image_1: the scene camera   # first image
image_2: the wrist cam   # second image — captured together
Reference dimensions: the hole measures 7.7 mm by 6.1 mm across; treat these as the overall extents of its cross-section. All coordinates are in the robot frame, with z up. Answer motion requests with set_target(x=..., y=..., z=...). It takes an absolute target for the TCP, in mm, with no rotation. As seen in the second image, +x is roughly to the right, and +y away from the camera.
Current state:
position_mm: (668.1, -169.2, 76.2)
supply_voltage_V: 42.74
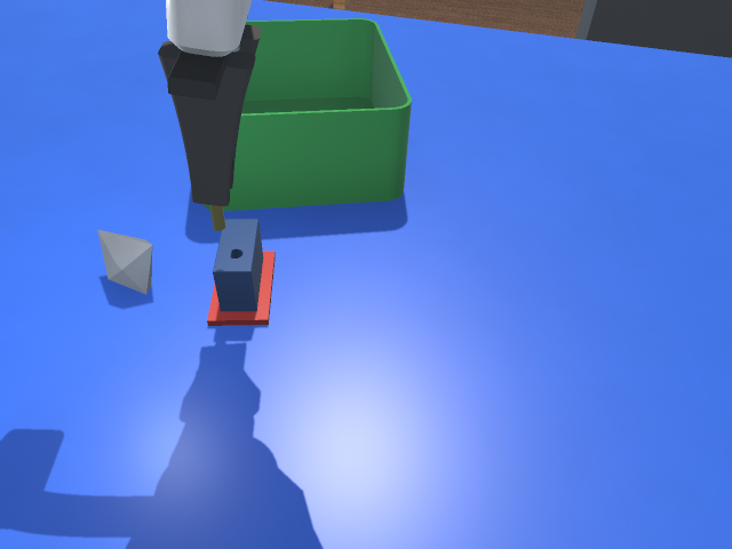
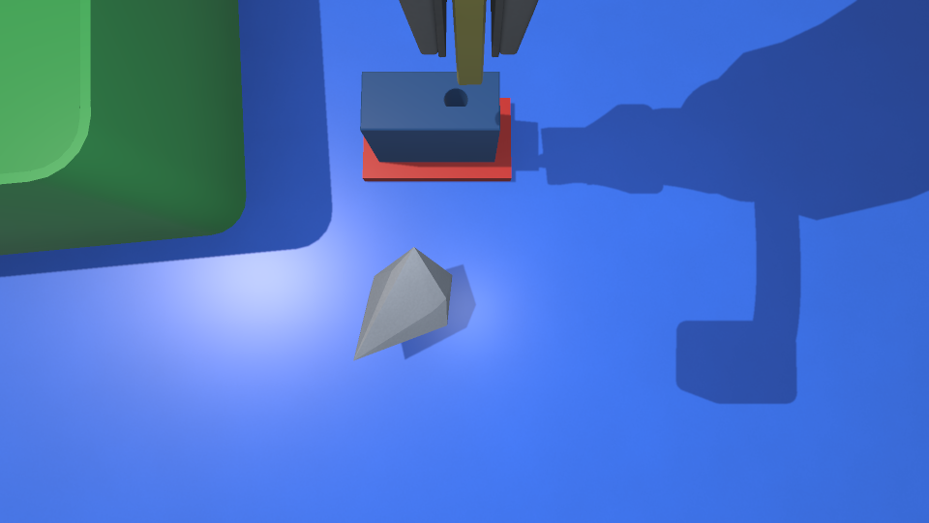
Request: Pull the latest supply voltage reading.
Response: 42.74 V

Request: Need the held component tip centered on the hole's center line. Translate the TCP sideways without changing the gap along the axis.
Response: set_target(x=664.0, y=-163.6, z=76.2)
